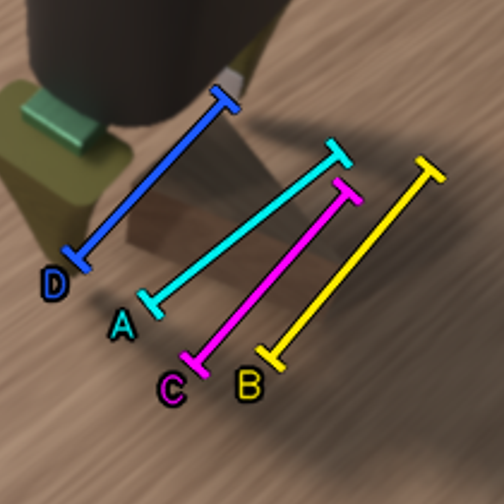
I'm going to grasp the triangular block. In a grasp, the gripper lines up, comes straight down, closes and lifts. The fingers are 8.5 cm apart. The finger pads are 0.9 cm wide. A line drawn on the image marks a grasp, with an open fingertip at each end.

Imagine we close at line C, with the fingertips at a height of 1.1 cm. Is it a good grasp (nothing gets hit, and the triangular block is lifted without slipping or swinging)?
Yes.
